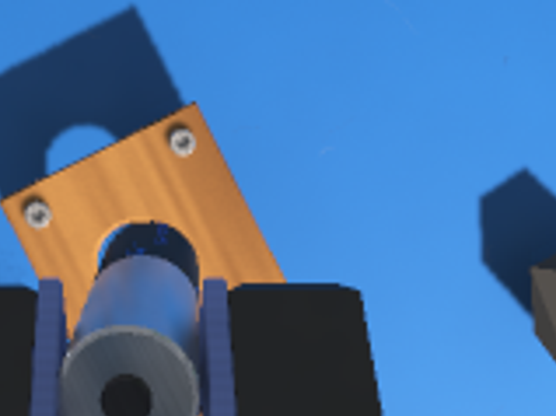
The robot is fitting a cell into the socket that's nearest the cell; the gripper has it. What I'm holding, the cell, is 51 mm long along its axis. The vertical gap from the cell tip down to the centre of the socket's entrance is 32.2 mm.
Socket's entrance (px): [138, 263]
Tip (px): [150, 267]
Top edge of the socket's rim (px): [138, 222]
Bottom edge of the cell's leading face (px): [150, 314]
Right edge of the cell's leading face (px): [198, 268]
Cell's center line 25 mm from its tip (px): [141, 318]
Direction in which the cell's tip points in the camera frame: [0.08, -0.09, 0.99]
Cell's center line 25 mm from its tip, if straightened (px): [154, 305]
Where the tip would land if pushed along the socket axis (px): [147, 234]

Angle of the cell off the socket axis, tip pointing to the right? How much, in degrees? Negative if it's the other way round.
4

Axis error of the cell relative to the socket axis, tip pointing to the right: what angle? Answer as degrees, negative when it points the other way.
4

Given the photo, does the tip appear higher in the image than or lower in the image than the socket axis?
Higher

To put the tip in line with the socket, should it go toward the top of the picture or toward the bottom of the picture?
Down

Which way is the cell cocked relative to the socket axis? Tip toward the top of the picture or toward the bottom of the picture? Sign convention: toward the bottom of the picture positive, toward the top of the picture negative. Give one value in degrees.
-4
